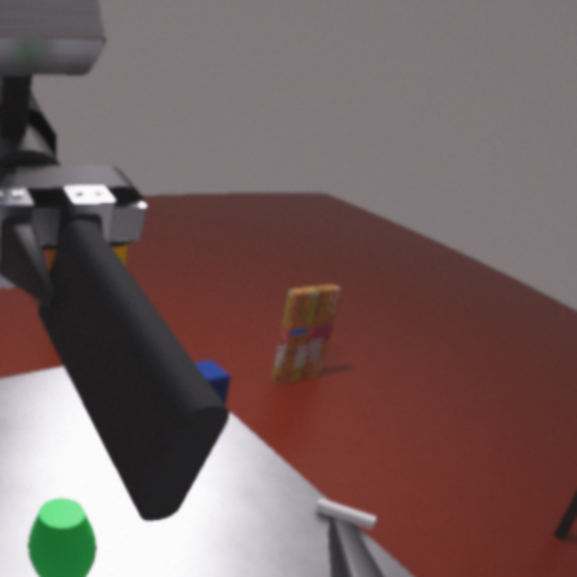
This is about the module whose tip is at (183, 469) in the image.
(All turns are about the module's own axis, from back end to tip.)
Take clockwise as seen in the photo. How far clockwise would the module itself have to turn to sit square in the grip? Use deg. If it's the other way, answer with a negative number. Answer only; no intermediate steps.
-12

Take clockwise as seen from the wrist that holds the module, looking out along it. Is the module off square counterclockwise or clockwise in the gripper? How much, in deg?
counterclockwise, 12°

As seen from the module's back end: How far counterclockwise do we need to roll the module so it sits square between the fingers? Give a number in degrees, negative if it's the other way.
-12
